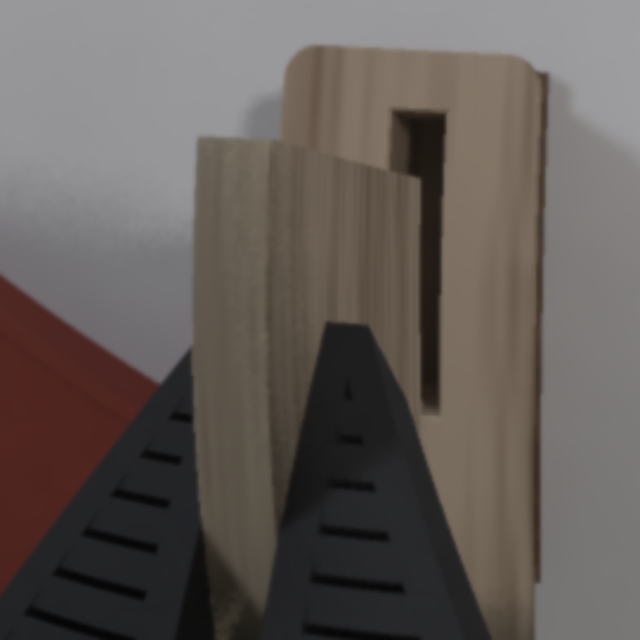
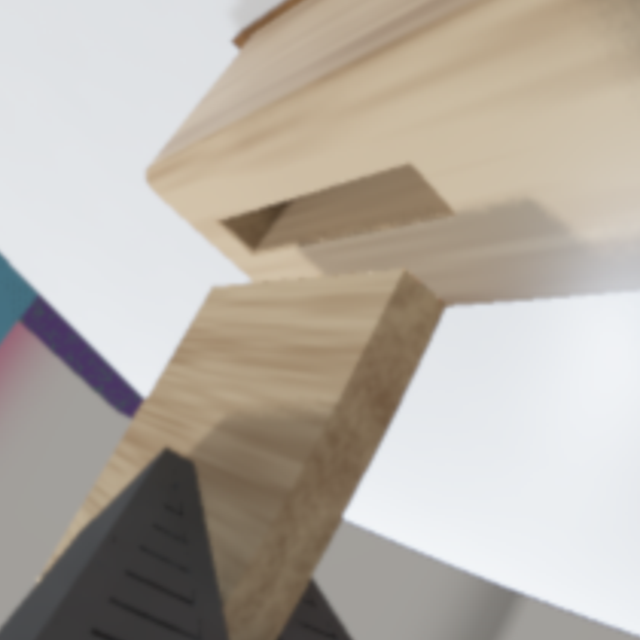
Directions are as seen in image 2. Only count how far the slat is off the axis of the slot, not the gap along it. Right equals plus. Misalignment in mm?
4.3 mm
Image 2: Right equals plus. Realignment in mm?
-4.3 mm
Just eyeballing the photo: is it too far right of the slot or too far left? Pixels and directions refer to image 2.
It's too far right.
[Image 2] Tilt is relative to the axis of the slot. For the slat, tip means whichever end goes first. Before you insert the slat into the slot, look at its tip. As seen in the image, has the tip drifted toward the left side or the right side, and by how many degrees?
The left side, 3 degrees
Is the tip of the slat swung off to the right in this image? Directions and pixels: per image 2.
No.
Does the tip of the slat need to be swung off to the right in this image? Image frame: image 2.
Yes.
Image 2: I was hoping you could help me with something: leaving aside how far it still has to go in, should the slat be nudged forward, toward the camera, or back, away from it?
back
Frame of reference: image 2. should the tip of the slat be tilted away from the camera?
yes
